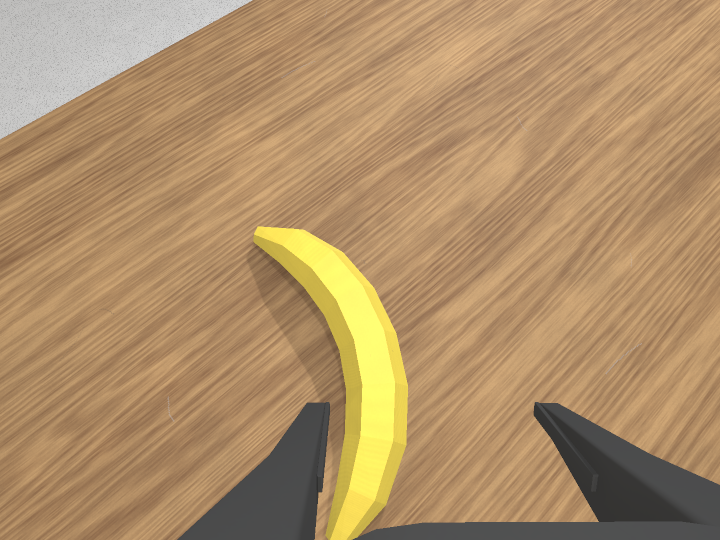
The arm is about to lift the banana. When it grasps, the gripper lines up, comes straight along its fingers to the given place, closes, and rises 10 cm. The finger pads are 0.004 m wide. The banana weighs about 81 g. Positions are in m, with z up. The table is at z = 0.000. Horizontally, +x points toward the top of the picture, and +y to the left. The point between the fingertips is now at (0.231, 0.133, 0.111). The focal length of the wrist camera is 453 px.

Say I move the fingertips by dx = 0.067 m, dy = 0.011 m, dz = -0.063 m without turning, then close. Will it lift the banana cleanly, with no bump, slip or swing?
No

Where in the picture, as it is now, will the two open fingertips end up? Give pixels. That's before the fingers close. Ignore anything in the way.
(316, 273) and (438, 274)

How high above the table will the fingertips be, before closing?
0.048 m

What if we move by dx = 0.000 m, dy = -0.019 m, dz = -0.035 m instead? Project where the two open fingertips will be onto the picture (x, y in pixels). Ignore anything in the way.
(388, 419) and (550, 419)

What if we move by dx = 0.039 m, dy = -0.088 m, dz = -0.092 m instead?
(515, 348) and (628, 348)

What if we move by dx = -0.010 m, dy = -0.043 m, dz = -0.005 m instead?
(483, 445) and (683, 445)

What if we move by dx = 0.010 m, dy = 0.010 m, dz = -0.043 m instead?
(309, 392) and (462, 392)

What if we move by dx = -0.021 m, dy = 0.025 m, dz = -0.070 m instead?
(273, 483) and (415, 483)

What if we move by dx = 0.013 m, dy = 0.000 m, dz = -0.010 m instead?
(332, 367) and (515, 367)

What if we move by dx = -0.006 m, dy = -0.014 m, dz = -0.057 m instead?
(371, 442) and (517, 442)

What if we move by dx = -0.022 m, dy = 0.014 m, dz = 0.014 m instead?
(262, 499) and (510, 499)
